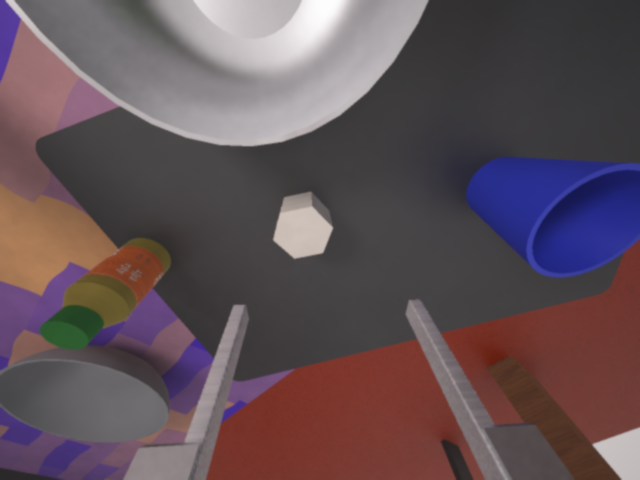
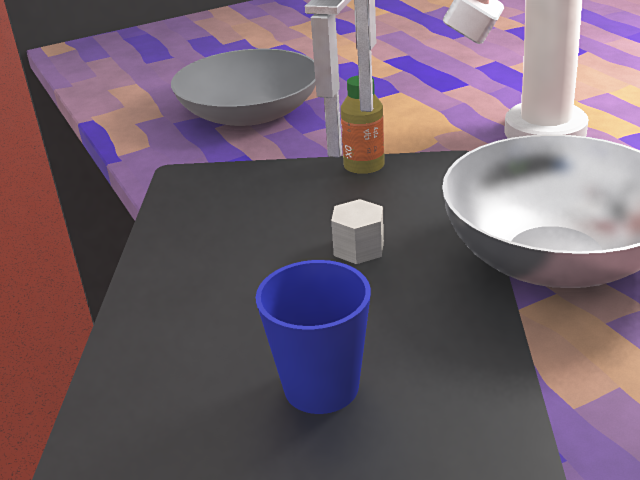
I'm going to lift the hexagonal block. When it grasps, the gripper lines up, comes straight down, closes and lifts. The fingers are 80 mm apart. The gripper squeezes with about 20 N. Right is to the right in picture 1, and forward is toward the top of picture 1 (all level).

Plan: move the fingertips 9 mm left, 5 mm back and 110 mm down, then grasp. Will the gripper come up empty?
No
